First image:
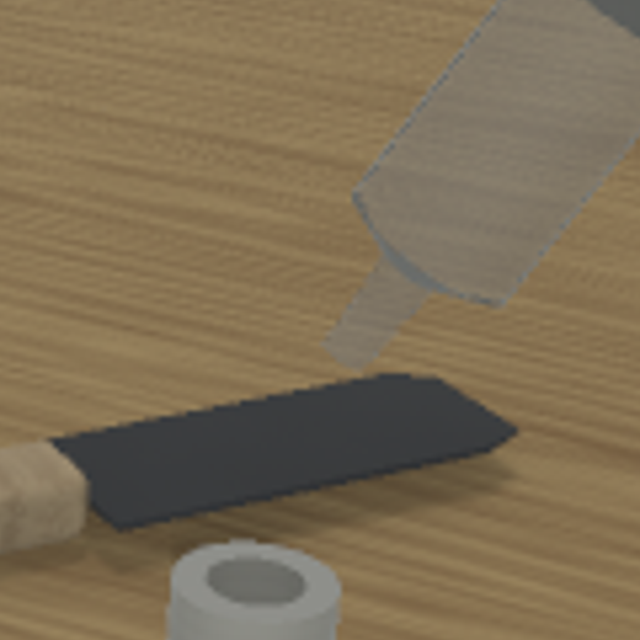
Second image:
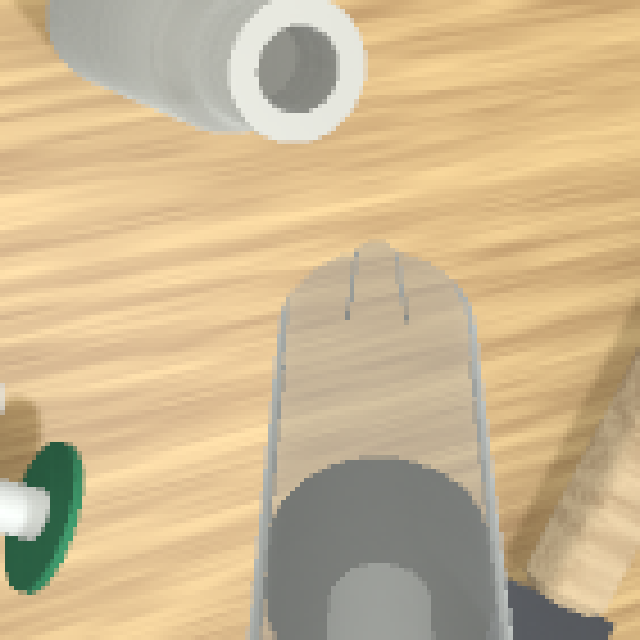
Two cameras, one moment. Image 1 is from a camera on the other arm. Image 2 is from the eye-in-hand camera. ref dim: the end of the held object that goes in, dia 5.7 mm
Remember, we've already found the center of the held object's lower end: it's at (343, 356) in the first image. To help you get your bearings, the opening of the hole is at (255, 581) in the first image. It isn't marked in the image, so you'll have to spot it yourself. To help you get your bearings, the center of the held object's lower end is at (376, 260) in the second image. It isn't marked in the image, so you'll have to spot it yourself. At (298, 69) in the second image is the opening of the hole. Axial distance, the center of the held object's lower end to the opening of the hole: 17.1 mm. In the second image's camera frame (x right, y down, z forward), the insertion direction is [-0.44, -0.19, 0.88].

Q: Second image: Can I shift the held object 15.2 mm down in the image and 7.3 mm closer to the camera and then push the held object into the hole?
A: Not yet. That move goes the wrong way. Tilt the held object's rear end 24° up in the image and 19° farther from the camera, pivoting on its tip. Move the held object 15.2 mm up in the image and 7.3 mm closer to the camera. Then guide it straight in.
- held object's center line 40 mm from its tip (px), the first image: (603, 23)
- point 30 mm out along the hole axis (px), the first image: (282, 288)
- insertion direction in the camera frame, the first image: [-0.01, 0.92, 0.40]
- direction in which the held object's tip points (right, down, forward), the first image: [-0.52, 0.76, 0.38]
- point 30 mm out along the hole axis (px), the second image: (442, 110)
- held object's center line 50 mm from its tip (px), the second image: (379, 625)
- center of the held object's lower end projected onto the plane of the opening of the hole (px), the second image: (302, 223)
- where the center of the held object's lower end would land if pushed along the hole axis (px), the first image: (327, 513)
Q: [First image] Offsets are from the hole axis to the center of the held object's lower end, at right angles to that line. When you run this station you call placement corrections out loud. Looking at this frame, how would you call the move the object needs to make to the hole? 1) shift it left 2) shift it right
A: 1
